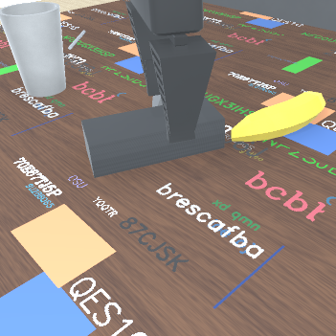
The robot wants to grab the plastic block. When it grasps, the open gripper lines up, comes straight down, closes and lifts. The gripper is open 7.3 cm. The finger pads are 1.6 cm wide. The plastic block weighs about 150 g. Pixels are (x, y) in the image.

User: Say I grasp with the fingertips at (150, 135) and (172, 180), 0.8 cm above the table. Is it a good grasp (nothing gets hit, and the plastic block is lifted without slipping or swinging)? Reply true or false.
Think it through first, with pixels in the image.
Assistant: Way in: a finger hits the plastic block at (137, 112).
Answer: false
